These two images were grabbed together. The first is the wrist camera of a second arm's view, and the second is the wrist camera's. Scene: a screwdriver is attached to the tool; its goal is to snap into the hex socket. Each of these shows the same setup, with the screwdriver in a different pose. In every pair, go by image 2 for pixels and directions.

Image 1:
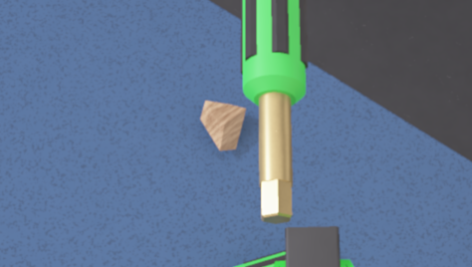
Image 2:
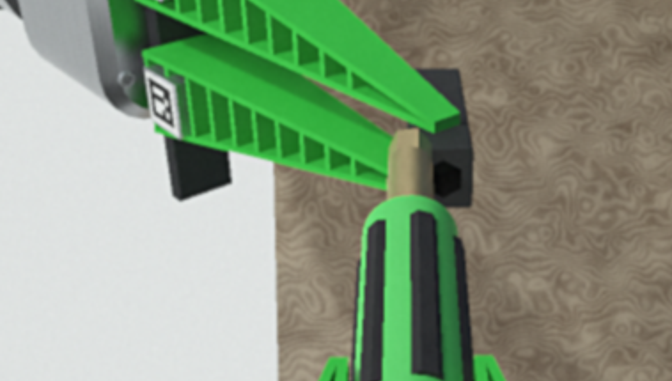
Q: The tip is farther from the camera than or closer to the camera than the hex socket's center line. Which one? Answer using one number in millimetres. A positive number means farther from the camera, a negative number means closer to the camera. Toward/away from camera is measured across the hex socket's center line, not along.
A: -10.3
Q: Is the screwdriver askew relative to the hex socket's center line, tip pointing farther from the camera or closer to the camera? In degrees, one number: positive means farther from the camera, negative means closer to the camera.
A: 1
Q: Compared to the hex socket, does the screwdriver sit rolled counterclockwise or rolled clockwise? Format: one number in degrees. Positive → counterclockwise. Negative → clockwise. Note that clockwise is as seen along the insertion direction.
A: -23

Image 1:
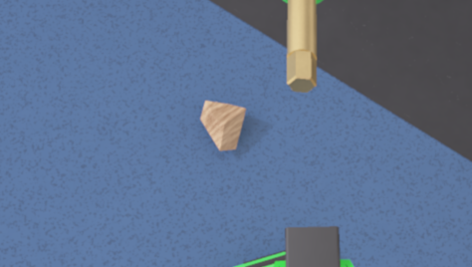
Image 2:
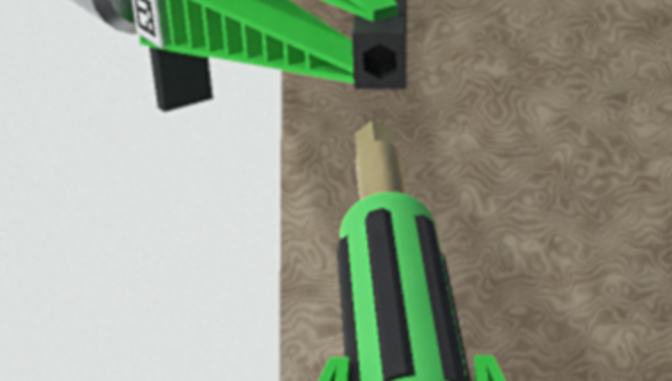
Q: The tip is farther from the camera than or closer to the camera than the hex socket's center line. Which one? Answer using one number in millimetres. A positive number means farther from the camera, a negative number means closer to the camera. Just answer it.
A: -2.1
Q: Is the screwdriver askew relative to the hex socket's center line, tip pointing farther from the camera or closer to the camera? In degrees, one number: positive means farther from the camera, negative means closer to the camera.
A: -1
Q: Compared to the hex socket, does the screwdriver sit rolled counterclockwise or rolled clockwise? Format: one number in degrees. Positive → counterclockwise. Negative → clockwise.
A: 8

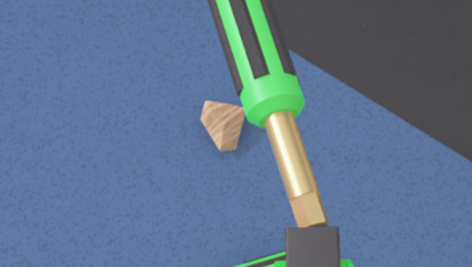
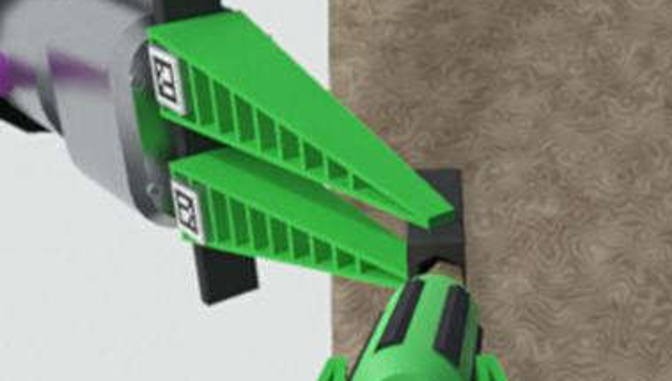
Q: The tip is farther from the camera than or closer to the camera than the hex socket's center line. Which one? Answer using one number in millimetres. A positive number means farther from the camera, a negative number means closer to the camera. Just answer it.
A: 0.9
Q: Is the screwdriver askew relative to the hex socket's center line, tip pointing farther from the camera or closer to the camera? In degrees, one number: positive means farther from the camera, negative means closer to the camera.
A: 16
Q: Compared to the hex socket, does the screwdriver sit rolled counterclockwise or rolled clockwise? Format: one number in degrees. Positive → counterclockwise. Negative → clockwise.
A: 12
